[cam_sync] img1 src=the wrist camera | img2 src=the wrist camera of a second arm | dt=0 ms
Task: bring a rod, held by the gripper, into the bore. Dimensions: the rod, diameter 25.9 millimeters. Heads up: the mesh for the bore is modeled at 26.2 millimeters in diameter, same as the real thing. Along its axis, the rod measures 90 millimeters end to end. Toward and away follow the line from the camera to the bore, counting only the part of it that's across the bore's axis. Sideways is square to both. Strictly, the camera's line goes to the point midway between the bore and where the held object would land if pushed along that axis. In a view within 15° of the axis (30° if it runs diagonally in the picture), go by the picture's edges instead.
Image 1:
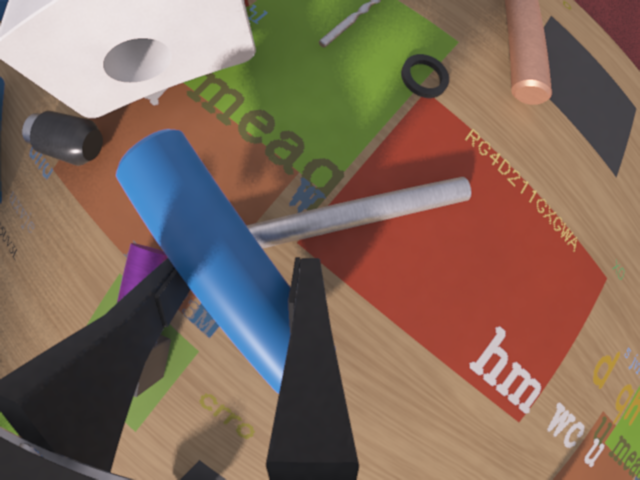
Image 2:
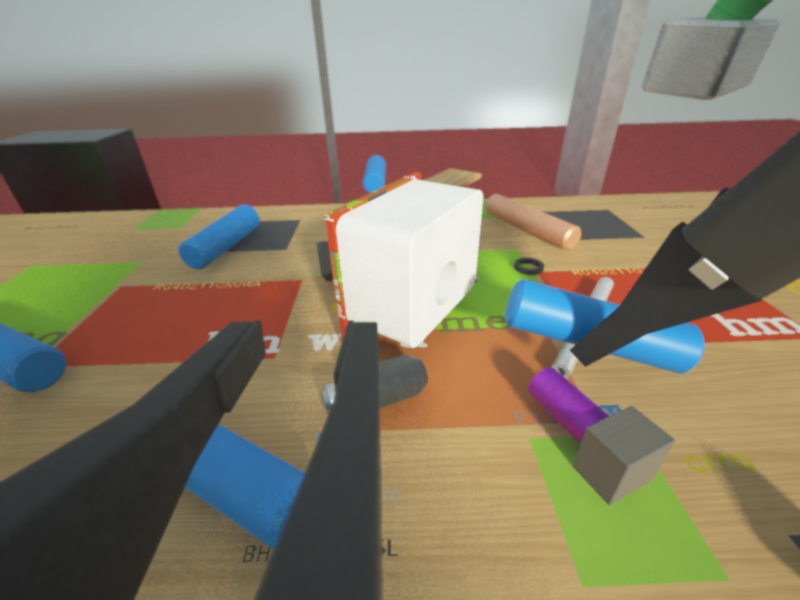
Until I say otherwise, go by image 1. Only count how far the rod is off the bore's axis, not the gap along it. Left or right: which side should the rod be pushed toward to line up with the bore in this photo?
left
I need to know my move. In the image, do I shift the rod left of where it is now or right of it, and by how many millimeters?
Left of it, 1.2 mm
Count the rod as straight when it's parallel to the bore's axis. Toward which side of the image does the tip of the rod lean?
Left
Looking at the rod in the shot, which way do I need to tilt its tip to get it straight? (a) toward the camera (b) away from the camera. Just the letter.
b
